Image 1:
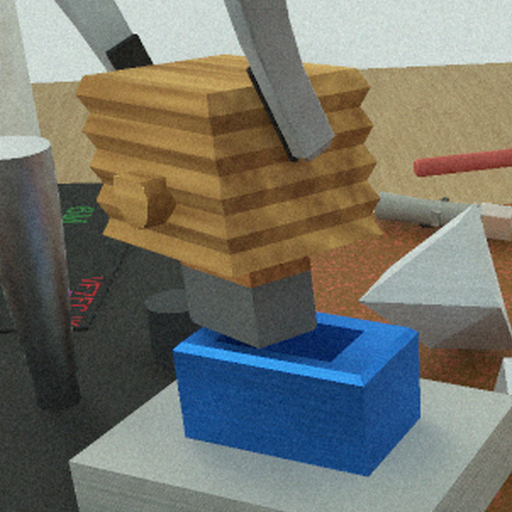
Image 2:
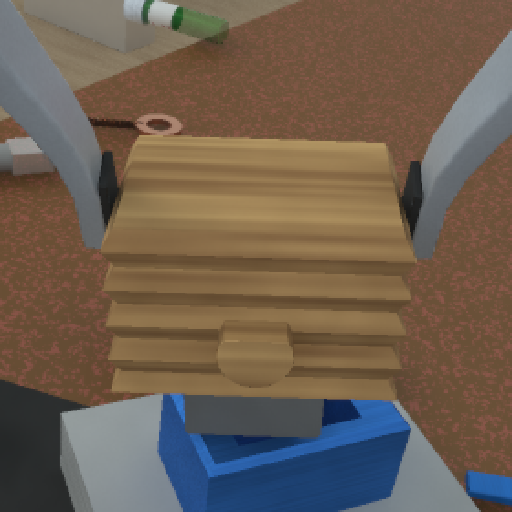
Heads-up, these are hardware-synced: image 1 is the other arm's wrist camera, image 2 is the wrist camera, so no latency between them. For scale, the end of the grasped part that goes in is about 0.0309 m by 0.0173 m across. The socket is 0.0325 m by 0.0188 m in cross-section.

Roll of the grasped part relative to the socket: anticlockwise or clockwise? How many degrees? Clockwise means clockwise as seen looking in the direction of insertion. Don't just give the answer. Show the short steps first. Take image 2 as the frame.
Across its tip, its midline runs from (191, 409) to (315, 413)
Matched to the socket, that would run from (194, 427) to (309, 395)
So it's rolled about 24° clockwise
Final answer: 24° clockwise

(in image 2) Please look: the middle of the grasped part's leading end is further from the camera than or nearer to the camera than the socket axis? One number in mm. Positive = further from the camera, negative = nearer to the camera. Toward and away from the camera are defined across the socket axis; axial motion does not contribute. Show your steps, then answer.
Image 2: tip at (253, 411), socket at (285, 403)
Image 1: tip at (253, 326), socket at (290, 335)
Let g be the gap along the axis, d the offset away from image 2's camera, and s the offset to the right in image 2
s ≈ -7.3 mm
In image 2 it looks -3.1 mm out along the axis: 0.73 g + 0.68 d + 0.02 s = -3.1
In image 1 it looks -8.9 mm across the axis (right is positive): 0.89 d + 0.46 s = -8.9
Solving: g = 1.8 mm, d = -6.2 mm
Final answer: -6.2

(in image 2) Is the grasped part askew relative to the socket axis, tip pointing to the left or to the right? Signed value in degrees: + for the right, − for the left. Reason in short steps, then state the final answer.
Tip at (253, 411)
50 mm back along its center line: (259, 230)
If it were straight, that would be at (282, 235)
The difference has a component of 24.3 px to the left
At about 4.86 px/mm, that's 24.3 / 4.86 = 5.0 mm
Its rear end leans asin(5.0 / 50) = 6° that way, so its tip points to the right
Final answer: +6

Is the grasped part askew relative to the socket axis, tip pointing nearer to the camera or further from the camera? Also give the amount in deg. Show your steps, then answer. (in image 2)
If it were straight, the grasped part would be seen about 46° from end-on
It's seen about 47° from end-on
Its rear end leans 47 - 46 = 1° further from the camera, so its tip points nearer to the camera
Final answer: 1° nearer
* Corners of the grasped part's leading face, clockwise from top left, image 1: (193, 322), (247, 305), (314, 329), (259, 348)
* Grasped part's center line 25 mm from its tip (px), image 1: (239, 228)
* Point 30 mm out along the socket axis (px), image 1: (279, 221)
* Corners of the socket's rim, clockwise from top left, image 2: (209, 390), (327, 366), (362, 417), (238, 446)
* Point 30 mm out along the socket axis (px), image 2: (304, 306)
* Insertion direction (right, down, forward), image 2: [-0.12, 0.83, 0.55]
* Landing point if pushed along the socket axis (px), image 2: (252, 416)
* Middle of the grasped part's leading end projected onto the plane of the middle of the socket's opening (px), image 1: (254, 332)

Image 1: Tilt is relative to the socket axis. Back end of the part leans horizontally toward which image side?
Left

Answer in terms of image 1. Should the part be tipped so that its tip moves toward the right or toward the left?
Its tip should move toward the left.
